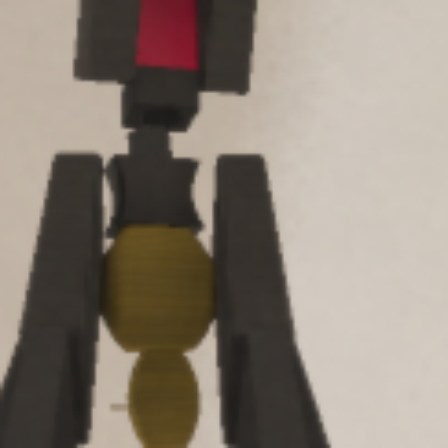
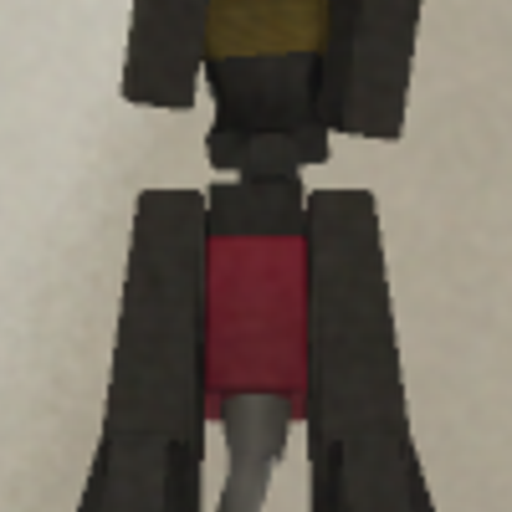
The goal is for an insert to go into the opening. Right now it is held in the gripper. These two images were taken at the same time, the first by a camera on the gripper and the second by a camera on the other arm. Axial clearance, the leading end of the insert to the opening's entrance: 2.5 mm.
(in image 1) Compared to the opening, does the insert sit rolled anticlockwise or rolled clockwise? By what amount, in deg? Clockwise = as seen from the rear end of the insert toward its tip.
Unclear from this view: probably between 34.0° clockwise and 1.0° anticlockwise. A closer look or another angle would help.

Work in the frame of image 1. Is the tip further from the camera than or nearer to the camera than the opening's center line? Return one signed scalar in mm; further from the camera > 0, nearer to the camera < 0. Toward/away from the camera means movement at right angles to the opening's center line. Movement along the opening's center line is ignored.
0.4

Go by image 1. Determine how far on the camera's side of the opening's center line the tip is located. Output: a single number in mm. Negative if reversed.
-0.4

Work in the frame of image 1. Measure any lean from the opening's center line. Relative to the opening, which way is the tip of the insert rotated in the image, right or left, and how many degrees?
Left, 2.3 degrees

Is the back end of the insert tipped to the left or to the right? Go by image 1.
right

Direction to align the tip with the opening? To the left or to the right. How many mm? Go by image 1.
1.8 mm right

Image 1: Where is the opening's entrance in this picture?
(160, 117)

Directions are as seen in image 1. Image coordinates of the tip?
(149, 133)

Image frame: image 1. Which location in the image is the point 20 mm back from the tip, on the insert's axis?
(155, 258)

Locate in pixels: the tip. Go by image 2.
(270, 189)

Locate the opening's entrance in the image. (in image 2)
(256, 204)

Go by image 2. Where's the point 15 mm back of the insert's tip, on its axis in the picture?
(264, 82)

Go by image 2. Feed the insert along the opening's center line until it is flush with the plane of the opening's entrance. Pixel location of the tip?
(270, 208)

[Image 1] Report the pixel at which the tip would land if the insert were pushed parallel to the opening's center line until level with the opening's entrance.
(149, 119)

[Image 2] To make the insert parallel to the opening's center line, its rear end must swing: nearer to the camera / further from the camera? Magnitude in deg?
0.1° further

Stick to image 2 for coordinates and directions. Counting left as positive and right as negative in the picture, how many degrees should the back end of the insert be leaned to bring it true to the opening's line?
-2.4°

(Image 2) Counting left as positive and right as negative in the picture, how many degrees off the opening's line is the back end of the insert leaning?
2.4°
